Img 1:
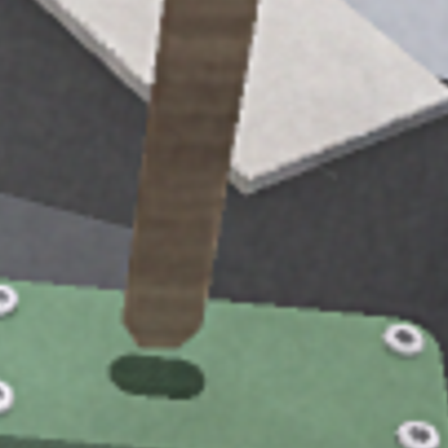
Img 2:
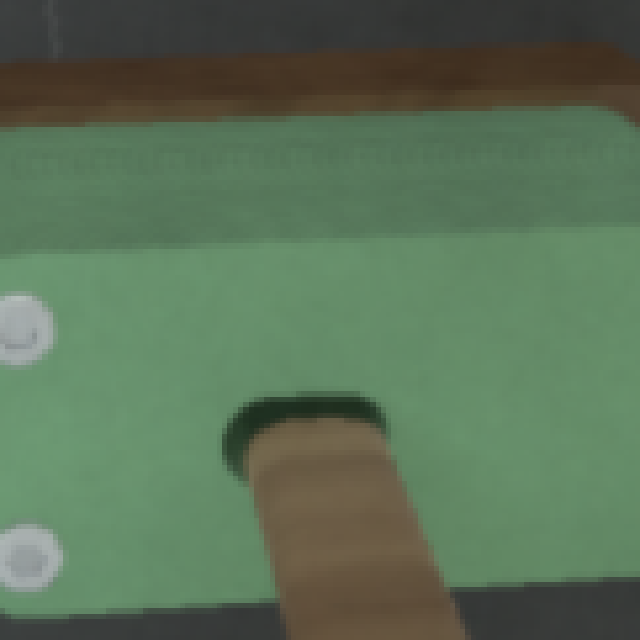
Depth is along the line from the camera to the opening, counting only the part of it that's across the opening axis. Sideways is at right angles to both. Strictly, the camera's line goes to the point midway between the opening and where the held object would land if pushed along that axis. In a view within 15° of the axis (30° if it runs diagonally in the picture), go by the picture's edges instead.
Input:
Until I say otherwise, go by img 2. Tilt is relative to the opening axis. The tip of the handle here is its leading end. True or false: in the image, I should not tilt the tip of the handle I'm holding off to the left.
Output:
False
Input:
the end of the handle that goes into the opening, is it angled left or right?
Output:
right
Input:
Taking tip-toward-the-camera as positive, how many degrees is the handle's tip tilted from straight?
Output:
-2 degrees
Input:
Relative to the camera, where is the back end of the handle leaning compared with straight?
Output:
Toward the camera
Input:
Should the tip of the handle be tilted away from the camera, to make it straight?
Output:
No
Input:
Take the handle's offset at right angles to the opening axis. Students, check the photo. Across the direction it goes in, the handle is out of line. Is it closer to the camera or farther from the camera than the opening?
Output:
Closer
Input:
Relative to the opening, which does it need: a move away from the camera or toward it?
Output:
away
